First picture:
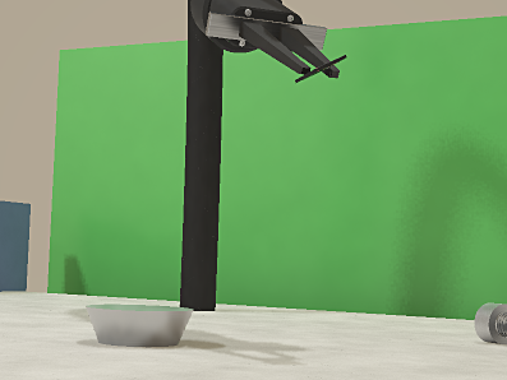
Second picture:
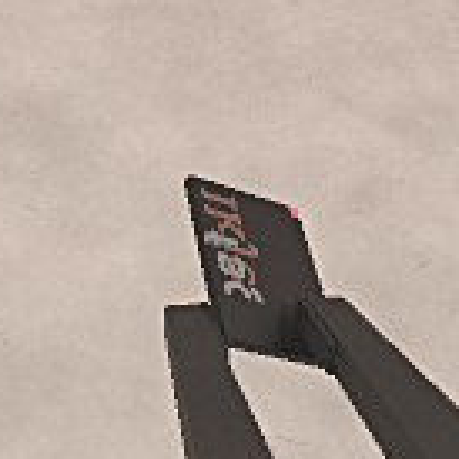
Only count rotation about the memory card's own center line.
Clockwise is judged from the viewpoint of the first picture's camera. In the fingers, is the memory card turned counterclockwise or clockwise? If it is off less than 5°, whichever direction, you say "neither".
counterclockwise
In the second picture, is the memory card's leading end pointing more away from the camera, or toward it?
away
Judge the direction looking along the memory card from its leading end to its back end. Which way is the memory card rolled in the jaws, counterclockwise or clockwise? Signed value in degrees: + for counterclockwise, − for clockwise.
29
